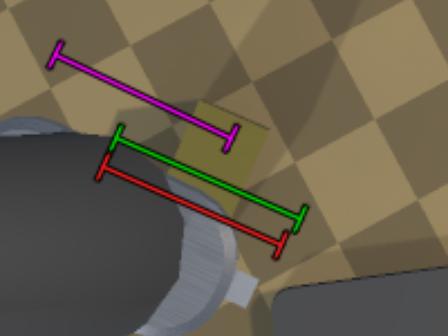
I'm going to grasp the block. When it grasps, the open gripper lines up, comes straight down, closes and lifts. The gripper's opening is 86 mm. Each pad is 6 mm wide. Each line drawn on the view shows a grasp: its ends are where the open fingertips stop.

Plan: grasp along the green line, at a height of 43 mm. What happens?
The fingers miss it, and close on air.
